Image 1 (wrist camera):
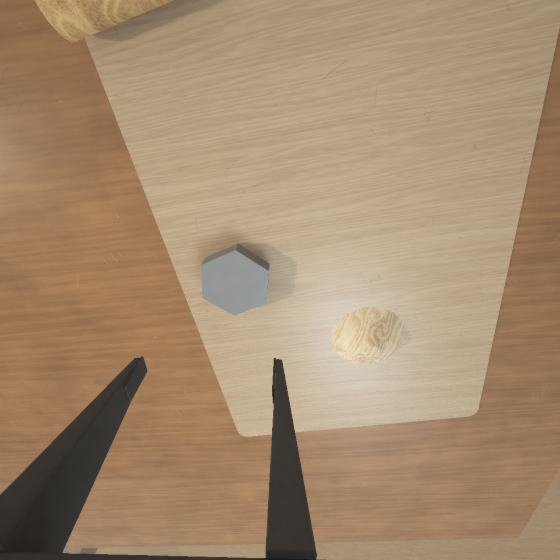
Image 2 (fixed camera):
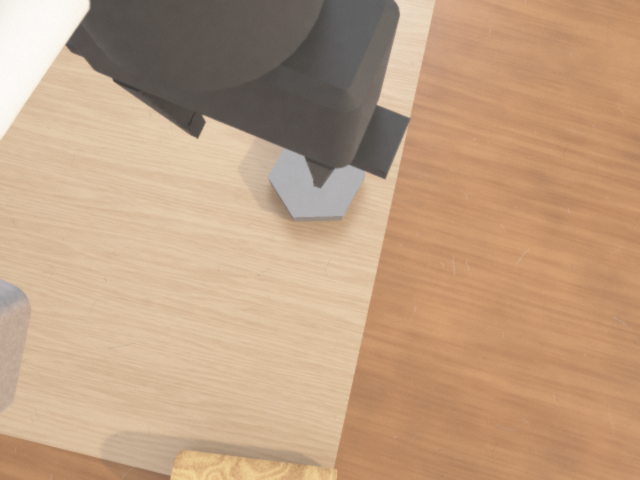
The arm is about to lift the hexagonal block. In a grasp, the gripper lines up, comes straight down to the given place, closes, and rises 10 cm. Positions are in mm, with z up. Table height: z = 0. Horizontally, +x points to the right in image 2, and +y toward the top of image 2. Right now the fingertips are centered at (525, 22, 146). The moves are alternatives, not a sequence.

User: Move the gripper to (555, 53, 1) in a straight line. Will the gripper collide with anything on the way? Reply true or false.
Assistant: true

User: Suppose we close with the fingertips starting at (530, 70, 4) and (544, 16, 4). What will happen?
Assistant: A finger hits the hexagonal block on the way in.

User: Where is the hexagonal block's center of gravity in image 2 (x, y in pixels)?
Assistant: (316, 178)
